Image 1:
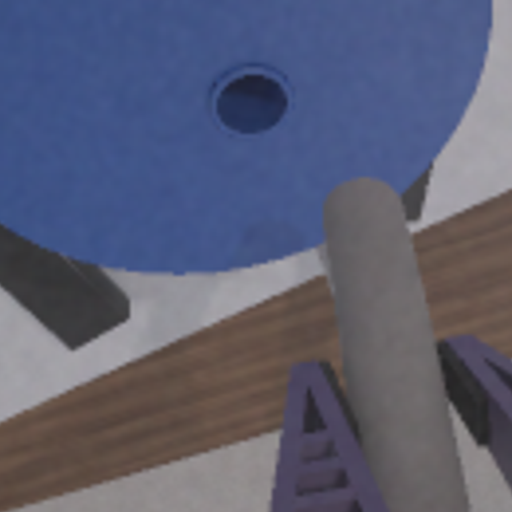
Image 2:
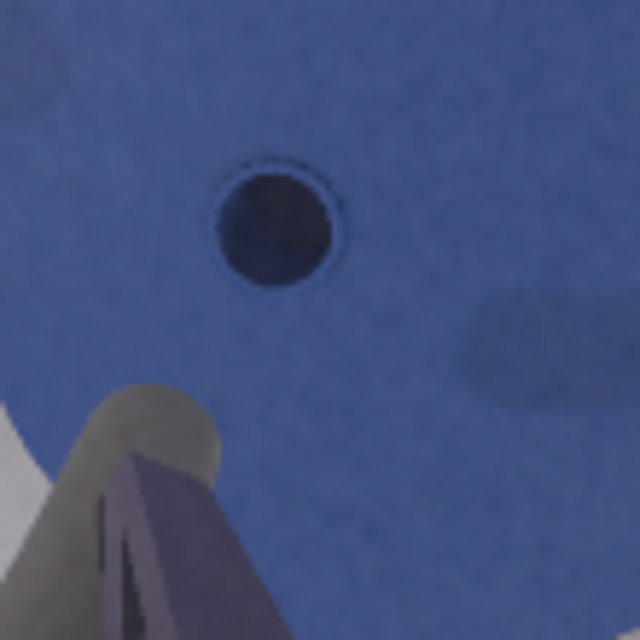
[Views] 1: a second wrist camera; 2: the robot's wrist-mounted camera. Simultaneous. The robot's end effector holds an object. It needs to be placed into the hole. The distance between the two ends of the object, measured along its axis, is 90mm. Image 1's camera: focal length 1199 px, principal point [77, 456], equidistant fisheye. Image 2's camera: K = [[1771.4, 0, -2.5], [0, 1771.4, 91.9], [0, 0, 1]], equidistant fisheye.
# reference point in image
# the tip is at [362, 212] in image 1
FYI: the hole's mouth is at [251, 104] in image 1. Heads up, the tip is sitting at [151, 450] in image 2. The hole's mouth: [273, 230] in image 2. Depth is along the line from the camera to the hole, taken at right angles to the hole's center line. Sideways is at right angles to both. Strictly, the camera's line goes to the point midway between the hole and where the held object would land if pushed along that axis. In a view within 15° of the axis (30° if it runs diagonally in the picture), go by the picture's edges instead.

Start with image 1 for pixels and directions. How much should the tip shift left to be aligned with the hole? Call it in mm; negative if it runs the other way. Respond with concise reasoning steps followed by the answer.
Tip at [362, 212], hole at [251, 104]
Gap along the axis ≈ 41.6 mm
Pushed straight in, it lands at [317, 80]
Its miss has a component of 69.5 px right
Scale that way ≈ 5.18 px/mm
Offset = 69.5 / 5.18 = 13.4 mm
Answer: 13.4

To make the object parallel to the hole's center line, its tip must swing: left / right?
left

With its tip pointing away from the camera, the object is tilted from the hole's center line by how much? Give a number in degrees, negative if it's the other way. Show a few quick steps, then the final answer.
Tip at [362, 212]
50 mm back along its center line: [399, 416]
If it were straight, that would be at [433, 440]
The difference has a component of 29.3 px towards the camera
At about 4.75 px/mm, that's 29.3 / 4.75 = 6.2 mm
Its rear end leans asin(6.2 / 50) = 7° that way, so its tip points away from the camera
Answer: 7
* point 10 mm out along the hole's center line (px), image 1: [259, 133]
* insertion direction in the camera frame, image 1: [-0.03, -0.76, 0.65]
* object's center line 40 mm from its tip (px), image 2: [86, 611]
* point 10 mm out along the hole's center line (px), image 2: [256, 250]
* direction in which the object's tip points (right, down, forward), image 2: [0.20, -0.12, 0.97]
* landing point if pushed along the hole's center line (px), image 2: [242, 335]
